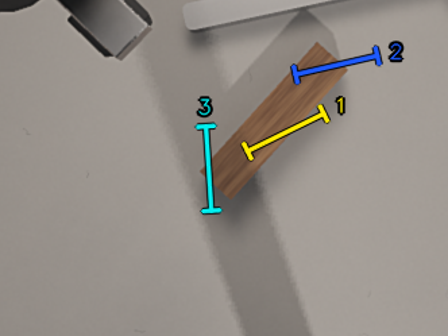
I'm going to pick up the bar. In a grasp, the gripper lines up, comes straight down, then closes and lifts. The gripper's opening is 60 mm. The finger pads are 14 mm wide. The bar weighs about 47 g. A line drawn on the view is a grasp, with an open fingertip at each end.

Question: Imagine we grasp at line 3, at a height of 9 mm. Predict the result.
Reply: It slips out as the fingers close.
